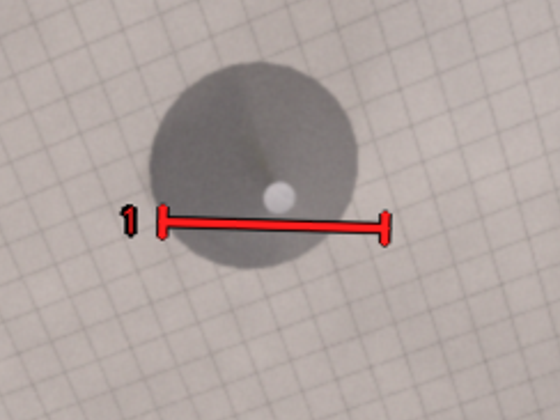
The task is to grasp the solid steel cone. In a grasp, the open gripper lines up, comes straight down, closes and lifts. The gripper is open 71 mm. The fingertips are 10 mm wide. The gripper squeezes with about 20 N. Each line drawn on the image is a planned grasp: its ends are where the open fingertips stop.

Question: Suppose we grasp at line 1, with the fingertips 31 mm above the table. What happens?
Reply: It slips out of the fingers as they lift.
